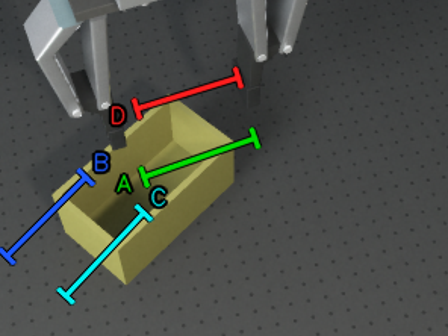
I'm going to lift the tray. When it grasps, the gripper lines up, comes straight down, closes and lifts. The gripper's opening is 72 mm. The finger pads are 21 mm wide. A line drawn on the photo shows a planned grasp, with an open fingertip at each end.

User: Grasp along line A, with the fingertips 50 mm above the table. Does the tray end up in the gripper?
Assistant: No
